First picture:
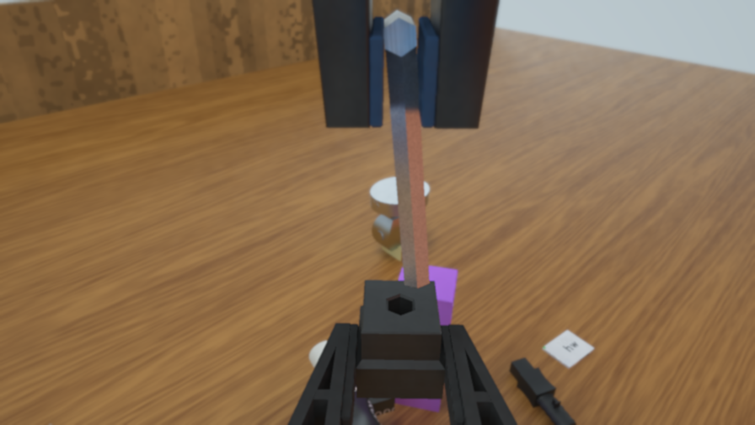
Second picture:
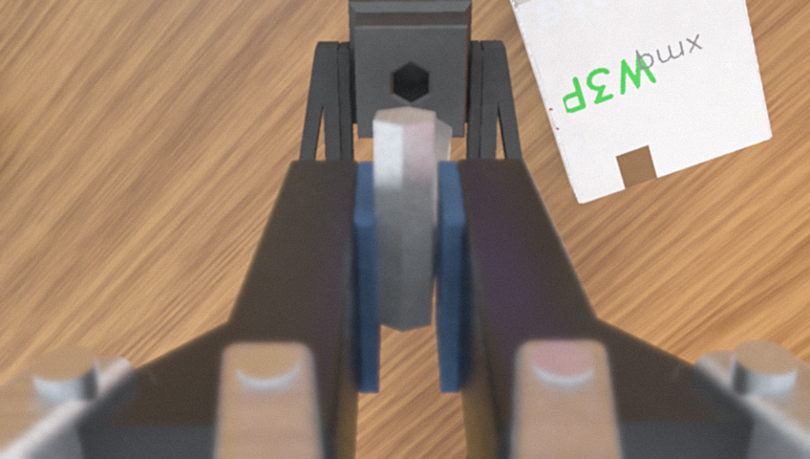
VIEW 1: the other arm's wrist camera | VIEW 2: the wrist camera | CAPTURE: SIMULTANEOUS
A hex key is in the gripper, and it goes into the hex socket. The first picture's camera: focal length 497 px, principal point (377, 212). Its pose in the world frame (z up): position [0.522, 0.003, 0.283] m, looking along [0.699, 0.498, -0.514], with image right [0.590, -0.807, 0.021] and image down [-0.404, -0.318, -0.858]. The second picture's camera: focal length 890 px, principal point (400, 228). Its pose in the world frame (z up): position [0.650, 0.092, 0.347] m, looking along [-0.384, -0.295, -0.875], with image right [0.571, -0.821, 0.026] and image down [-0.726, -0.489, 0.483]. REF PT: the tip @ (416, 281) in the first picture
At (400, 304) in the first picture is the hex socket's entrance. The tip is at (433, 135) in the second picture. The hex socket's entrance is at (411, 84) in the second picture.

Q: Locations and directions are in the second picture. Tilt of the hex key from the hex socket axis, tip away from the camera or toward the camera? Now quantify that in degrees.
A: away, 5.5°
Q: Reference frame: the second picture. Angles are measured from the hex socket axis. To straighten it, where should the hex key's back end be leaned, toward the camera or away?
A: It should be leaned away from the camera.
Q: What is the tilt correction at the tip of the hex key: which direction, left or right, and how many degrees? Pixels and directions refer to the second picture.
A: Left, 5.0°
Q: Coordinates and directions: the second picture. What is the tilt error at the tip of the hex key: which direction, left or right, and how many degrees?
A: Right, 5.0°
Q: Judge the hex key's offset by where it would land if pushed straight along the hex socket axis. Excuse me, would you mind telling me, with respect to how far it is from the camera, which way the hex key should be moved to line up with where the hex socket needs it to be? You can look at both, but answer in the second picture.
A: Nearer the camera
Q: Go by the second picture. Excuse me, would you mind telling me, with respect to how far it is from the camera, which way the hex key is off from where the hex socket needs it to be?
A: Too far from the camera
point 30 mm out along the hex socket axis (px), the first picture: (403, 205)
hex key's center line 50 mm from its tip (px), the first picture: (402, 72)
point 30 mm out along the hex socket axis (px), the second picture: (414, 151)
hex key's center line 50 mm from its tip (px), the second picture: (410, 261)
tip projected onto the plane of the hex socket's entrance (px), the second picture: (430, 110)
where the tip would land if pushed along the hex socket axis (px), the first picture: (414, 317)
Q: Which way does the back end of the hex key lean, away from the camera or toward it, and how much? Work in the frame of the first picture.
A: Away from the camera, 4.8 degrees.
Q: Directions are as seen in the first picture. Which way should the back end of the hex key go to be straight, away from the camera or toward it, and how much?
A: Toward the camera, 4.8 degrees.
